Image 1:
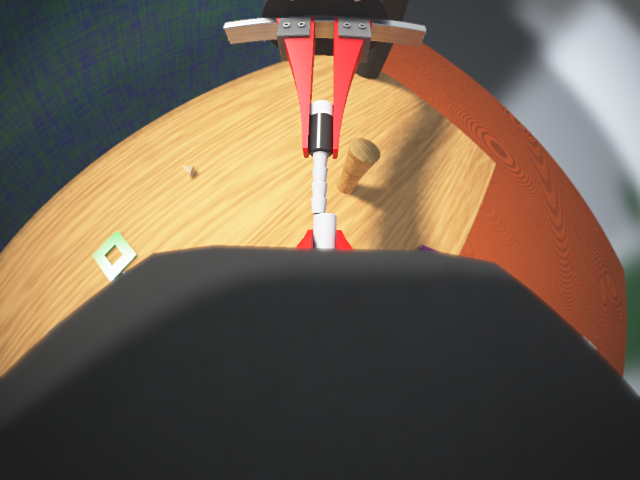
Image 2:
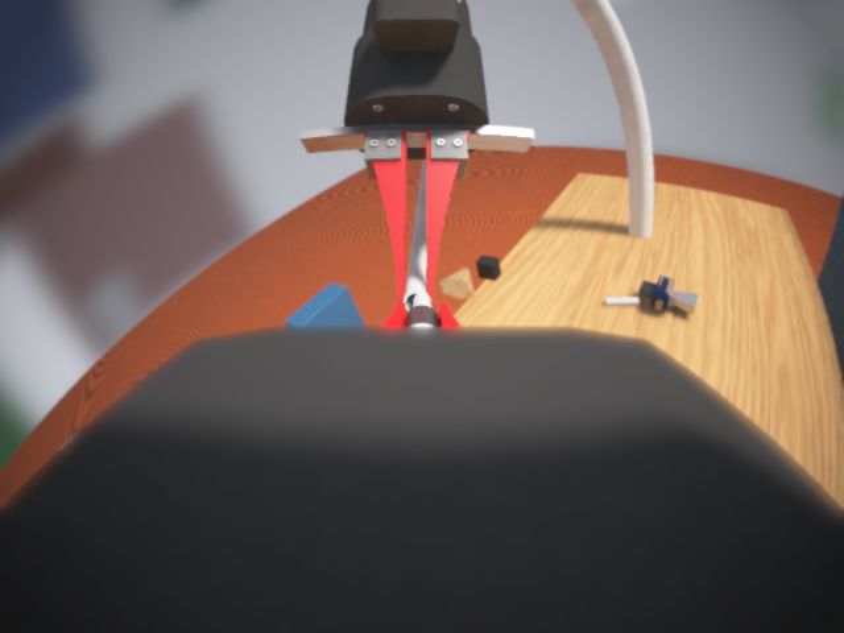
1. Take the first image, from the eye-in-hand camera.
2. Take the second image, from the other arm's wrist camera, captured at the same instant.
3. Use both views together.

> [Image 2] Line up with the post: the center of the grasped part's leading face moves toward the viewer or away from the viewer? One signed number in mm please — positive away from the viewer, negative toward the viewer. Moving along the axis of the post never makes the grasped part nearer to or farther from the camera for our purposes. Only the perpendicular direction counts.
-2.2
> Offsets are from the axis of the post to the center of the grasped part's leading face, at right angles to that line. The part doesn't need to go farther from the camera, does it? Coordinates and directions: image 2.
No, it doesn't.
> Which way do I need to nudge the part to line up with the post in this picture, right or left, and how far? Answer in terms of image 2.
Right, 2.7 mm
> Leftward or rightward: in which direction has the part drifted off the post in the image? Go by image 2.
Leftward
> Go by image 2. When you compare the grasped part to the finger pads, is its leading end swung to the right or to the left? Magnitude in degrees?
0°
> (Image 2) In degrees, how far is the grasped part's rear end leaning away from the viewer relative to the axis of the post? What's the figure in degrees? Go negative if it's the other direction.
0
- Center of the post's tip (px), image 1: (318, 213)
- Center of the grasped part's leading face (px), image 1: (325, 215)
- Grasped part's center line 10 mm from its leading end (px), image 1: (324, 238)
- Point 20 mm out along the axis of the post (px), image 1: (317, 261)
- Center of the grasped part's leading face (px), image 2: (415, 302)
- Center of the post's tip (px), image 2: (421, 297)
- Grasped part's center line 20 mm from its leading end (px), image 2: (416, 290)
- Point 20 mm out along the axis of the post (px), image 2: (421, 285)
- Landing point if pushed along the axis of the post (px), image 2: (415, 302)
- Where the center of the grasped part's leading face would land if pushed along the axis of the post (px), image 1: (325, 214)
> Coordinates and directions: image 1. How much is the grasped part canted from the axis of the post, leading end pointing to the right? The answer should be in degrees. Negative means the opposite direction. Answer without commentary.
0
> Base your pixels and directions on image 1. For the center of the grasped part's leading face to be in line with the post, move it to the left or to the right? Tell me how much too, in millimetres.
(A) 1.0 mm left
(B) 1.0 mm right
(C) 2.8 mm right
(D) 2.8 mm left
D
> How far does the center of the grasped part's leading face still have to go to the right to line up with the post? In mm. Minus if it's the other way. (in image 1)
-2.8
